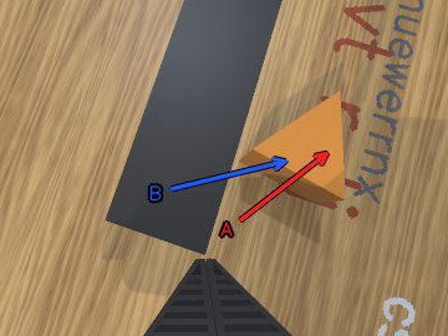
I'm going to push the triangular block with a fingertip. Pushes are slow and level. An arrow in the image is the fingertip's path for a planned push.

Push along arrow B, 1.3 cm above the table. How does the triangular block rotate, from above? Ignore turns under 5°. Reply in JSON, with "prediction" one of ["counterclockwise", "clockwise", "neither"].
{"prediction": "clockwise"}
